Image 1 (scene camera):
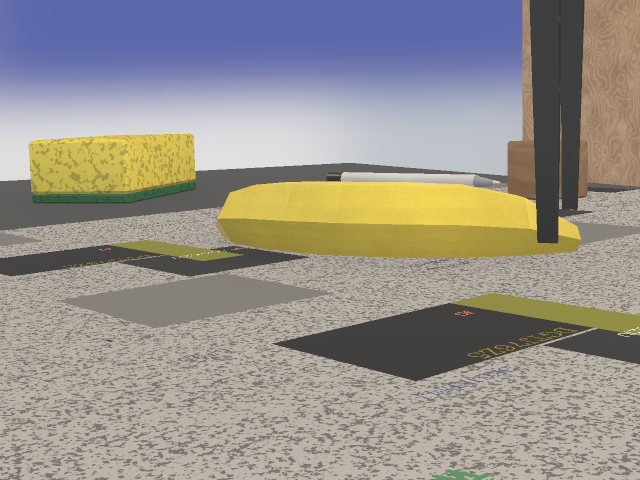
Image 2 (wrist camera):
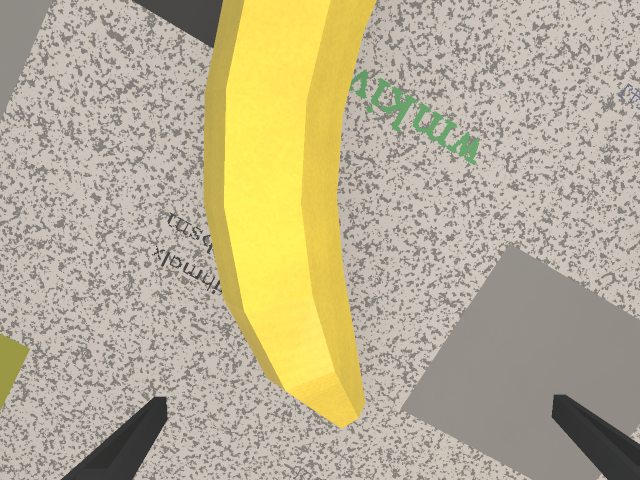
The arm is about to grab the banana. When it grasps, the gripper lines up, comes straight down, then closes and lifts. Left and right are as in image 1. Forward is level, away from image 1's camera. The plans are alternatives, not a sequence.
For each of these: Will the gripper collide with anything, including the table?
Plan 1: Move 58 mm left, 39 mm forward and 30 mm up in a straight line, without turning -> No
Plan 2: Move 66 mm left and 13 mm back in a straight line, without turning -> No
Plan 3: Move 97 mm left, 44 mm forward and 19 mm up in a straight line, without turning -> No
